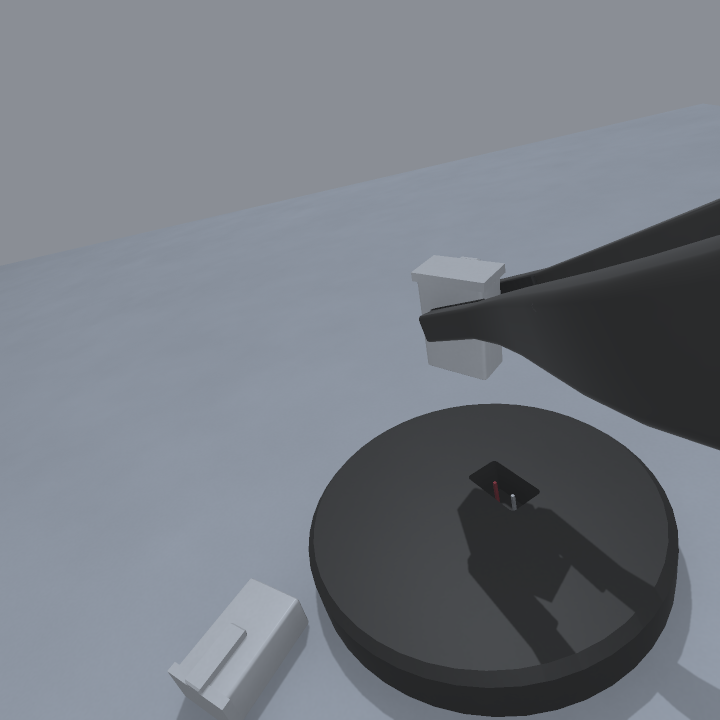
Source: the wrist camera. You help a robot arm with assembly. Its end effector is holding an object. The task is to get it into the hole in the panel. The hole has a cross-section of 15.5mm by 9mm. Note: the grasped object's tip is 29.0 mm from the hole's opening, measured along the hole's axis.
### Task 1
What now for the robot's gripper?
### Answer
Swing the object's top 4° left and 6° to the far side, pivoting on its lower end. Twist it 21° clockwise, as seen from its top. Move the object 0.0043 m right and 0.0093 m to the near side. Then guide it straight in.
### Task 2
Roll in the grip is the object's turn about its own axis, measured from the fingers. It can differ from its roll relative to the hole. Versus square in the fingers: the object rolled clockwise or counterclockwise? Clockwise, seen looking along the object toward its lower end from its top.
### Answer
Counterclockwise
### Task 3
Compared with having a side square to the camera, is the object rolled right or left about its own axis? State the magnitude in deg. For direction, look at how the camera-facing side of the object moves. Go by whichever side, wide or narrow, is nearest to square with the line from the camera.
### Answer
Left, 32°
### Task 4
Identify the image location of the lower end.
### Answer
[464, 363]
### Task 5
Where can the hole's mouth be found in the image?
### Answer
[502, 484]
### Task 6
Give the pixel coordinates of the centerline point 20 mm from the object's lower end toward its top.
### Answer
[458, 284]
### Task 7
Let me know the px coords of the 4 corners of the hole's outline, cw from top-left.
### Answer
[466, 477], [494, 459], [542, 491], [512, 512]
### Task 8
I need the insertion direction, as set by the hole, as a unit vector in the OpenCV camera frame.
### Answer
[0.24, 0.86, 0.45]
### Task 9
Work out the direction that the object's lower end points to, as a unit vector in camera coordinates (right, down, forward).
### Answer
[0.18, 0.82, 0.55]
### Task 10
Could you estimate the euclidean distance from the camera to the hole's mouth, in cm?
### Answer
12.5 cm
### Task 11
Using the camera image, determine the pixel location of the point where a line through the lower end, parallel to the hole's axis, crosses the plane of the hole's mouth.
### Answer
[481, 460]
